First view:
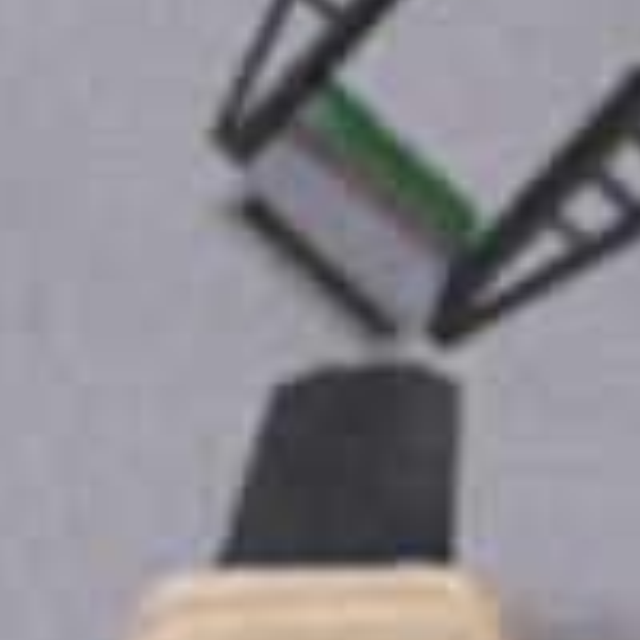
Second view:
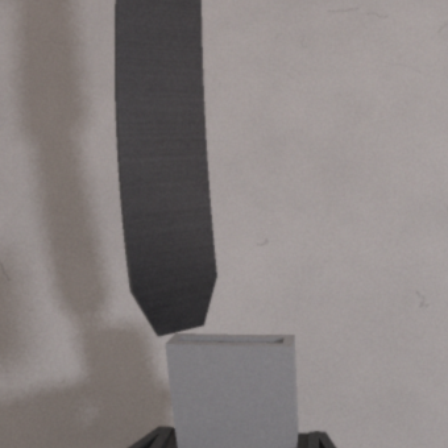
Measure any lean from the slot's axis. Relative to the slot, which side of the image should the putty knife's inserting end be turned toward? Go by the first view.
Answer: Right

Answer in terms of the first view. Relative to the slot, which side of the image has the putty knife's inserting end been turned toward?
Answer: Left

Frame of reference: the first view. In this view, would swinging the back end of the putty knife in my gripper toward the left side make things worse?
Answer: No

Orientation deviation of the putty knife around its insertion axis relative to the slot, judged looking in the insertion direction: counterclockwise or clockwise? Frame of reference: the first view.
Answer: counterclockwise

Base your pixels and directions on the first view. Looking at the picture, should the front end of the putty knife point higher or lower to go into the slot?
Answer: lower

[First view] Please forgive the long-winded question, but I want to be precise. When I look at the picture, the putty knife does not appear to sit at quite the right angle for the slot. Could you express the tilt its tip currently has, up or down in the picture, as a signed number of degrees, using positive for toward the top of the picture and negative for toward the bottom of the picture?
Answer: +3°

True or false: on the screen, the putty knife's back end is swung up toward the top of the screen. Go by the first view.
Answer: False

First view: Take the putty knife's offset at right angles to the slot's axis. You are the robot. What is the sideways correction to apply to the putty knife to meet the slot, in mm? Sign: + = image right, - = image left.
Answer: -4.5 mm

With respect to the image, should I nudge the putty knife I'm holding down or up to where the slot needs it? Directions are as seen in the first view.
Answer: up

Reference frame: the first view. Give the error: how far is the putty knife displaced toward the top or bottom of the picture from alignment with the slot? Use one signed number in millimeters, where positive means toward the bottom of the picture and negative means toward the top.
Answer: +8.4 mm

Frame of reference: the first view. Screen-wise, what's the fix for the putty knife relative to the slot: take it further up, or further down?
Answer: Take it further up on the screen.
